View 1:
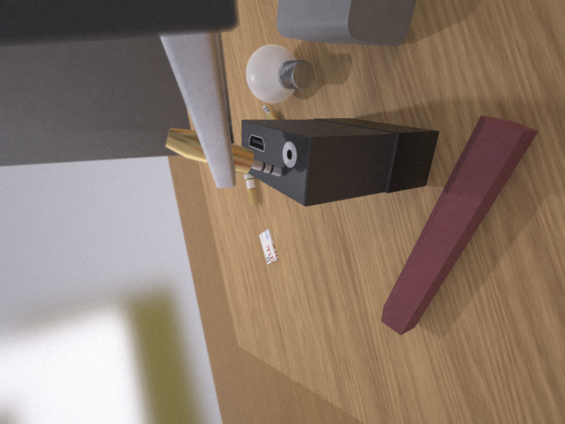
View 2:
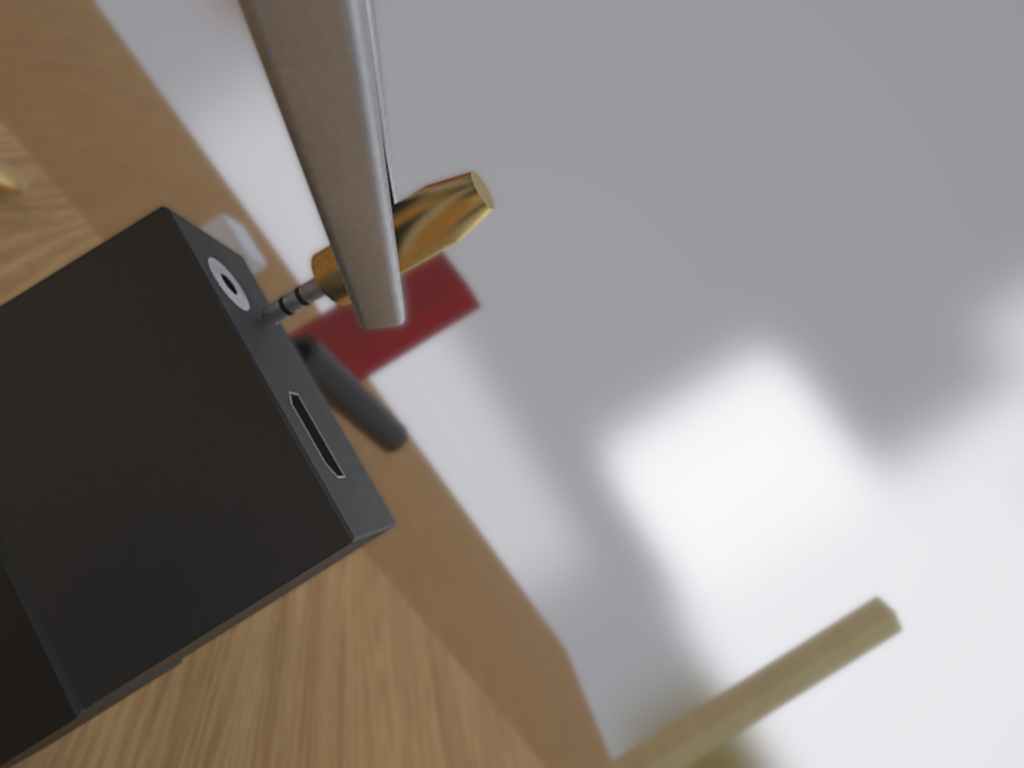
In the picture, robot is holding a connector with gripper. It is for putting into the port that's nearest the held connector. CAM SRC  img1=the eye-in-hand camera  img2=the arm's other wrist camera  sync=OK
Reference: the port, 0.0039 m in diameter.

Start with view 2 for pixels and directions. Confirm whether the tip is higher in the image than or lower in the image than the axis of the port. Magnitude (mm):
7.4 mm lower
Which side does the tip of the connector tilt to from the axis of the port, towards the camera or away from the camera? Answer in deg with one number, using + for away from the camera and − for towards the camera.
21
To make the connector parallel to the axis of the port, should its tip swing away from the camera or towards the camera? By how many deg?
21 degrees towards
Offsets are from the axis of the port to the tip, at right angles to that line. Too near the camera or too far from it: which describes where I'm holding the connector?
Too far from it.
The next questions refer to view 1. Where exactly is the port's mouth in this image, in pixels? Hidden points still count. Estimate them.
(289, 154)
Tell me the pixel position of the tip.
(281, 172)
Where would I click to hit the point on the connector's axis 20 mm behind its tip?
(233, 157)
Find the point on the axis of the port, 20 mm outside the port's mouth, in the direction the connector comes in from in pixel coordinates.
(239, 158)
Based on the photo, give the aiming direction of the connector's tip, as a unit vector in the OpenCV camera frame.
[0.86, 0.21, 0.46]
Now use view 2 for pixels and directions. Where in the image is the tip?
(267, 317)
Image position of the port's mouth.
(229, 284)
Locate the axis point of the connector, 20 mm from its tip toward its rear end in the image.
(361, 261)
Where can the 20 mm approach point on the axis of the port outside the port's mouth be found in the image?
(338, 216)
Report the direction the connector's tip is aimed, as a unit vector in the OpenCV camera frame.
[-0.85, 0.40, 0.34]
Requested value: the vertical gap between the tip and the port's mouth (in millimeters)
0.6
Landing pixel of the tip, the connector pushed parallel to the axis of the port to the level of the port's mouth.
(264, 319)
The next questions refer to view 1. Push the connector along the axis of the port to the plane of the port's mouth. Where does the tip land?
(282, 172)
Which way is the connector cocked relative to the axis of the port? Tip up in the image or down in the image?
Down
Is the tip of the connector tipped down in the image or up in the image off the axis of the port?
Down
